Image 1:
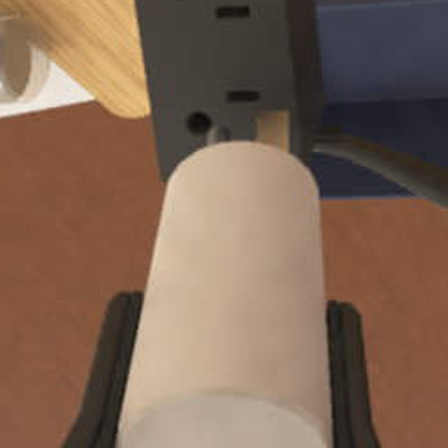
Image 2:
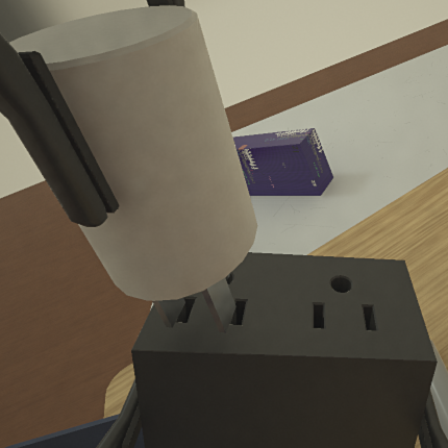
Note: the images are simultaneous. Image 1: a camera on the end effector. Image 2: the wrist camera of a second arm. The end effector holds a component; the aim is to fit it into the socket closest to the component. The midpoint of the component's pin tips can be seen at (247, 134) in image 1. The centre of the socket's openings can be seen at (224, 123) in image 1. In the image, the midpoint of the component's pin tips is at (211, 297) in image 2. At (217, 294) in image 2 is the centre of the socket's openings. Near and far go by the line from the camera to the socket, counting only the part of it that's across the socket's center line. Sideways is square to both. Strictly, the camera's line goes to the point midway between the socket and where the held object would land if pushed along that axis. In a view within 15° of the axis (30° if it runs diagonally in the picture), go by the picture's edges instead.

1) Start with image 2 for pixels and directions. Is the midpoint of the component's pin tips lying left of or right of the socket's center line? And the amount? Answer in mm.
Left, 1.3 mm
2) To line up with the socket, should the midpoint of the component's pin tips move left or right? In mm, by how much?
Right, 1.3 mm
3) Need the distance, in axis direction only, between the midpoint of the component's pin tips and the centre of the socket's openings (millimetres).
5.4 mm
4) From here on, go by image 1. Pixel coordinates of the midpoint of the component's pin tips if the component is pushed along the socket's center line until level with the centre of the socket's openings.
(252, 122)
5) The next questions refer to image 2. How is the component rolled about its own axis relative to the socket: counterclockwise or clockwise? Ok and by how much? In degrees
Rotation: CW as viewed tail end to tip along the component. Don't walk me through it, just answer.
Clockwise, 11 degrees
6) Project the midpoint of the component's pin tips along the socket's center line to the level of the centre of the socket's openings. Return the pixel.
(212, 315)
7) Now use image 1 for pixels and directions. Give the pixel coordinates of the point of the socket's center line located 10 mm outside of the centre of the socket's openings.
(212, 147)
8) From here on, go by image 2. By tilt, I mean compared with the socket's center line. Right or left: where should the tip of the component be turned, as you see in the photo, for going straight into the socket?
left
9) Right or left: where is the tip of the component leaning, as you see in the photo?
right
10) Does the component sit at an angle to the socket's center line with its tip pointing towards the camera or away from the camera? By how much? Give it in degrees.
Away, 6 degrees
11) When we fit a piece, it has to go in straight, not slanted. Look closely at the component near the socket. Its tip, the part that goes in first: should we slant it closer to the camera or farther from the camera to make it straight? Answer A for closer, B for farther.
A
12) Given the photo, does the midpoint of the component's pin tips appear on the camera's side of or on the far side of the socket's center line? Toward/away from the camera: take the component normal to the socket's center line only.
Camera's side
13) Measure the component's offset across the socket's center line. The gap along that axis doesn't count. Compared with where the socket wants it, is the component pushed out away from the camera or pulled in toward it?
Pulled in
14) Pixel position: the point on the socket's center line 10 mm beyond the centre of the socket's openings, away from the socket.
(216, 263)
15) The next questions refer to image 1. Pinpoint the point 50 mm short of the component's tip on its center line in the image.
(231, 364)
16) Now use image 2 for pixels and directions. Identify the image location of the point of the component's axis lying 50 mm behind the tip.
(131, 110)
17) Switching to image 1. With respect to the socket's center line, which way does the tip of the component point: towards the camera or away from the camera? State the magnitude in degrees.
Towards, 6 degrees
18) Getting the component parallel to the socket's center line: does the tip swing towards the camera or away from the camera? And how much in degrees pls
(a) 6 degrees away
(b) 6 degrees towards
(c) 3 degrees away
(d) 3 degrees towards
a
